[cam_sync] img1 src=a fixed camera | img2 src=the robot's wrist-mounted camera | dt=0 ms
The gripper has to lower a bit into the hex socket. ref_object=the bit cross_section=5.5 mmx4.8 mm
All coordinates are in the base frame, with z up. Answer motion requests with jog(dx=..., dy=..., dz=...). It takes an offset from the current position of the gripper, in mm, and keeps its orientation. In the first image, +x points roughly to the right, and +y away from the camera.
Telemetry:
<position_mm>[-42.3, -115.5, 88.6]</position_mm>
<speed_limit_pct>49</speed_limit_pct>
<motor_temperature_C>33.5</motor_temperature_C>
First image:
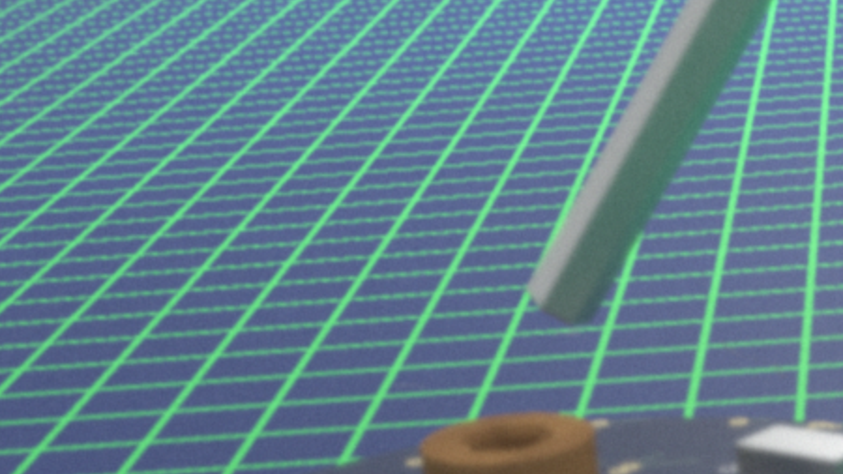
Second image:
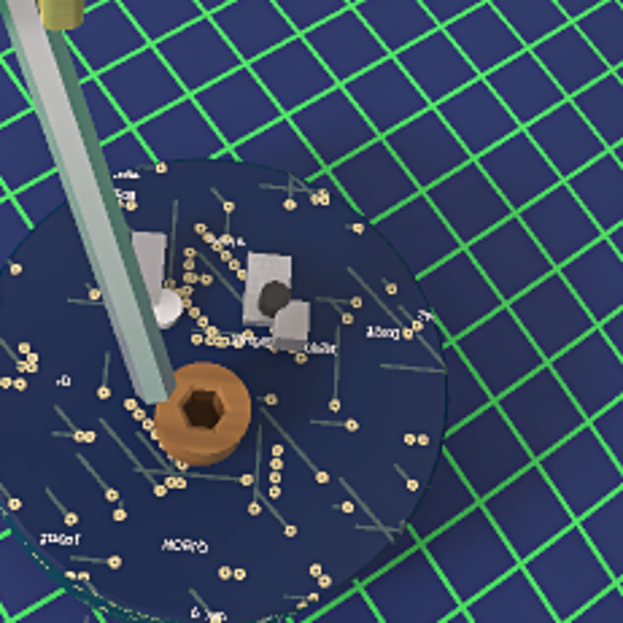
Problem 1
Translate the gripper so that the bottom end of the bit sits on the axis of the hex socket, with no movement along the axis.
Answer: jog(dx=-3.9, dy=-5.8, dz=0.0)

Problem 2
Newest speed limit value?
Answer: 49%
